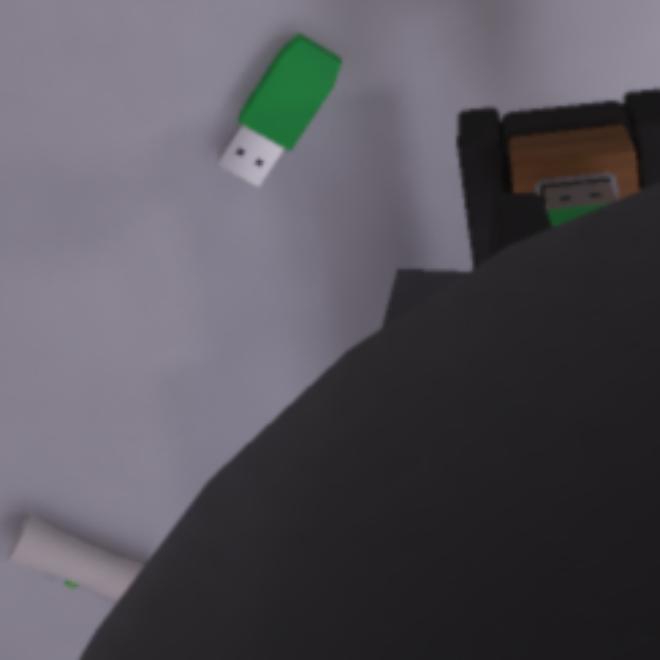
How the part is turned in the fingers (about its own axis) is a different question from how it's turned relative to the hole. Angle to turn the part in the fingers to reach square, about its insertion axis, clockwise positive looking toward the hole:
+9°
